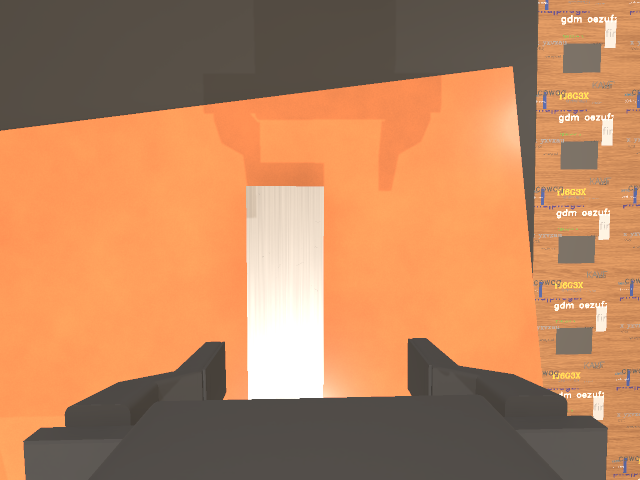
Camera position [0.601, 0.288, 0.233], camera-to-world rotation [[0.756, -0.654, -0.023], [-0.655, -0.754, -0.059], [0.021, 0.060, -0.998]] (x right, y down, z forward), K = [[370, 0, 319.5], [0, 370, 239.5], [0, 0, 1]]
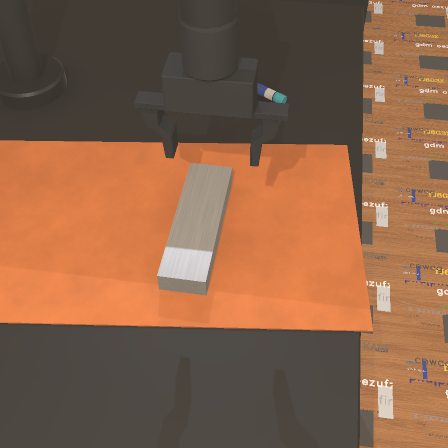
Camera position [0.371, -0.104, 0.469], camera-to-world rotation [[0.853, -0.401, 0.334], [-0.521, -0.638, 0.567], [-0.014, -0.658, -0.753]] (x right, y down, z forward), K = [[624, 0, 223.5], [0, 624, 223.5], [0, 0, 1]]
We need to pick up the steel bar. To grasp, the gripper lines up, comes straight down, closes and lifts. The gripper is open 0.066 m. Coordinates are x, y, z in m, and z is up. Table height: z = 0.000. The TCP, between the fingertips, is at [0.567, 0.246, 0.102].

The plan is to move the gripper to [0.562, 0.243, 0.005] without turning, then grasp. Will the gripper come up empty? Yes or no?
Yes
